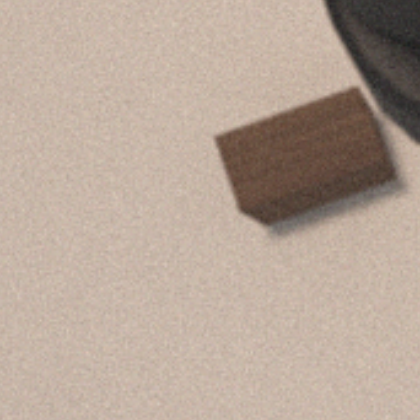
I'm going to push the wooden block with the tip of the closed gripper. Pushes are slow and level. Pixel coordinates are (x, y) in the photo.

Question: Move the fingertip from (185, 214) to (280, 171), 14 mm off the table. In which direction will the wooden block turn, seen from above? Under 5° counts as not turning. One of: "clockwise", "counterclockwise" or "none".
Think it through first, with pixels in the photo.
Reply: In the photo, it goes mostly right.
The center of mass is at (309, 158).
The push's line passes through the center of mass.
Pushing right, through the center of mass, slides it with almost no turn.
Answer: none
